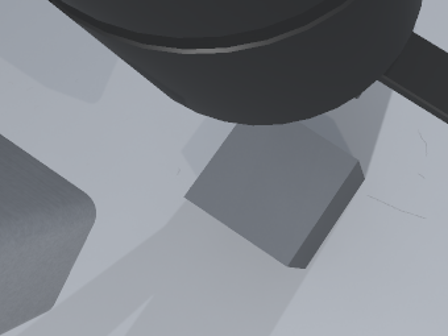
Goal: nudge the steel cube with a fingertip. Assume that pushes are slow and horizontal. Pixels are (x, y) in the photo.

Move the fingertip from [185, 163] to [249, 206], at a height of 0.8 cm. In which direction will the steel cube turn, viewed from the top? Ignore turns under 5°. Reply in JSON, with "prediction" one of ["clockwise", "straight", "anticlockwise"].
{"prediction": "anticlockwise"}
